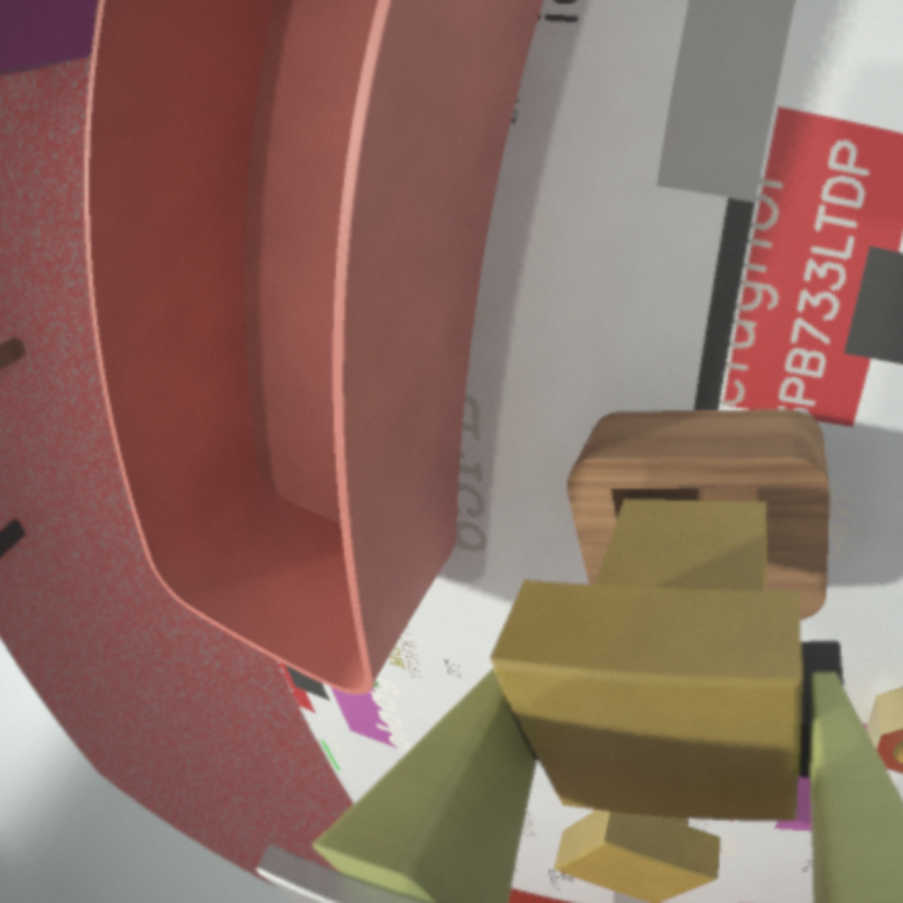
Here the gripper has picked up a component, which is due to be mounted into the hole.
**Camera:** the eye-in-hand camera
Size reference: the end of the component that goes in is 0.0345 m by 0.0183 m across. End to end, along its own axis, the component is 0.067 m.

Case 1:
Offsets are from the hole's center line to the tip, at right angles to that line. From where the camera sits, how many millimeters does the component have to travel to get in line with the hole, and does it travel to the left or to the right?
3 mm, to the left
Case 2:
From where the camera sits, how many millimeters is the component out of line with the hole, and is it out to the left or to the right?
3 mm, to the right
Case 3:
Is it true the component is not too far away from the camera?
Yes
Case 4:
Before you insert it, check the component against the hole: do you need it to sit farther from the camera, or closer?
Farther
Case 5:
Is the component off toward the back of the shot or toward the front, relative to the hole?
Toward the front
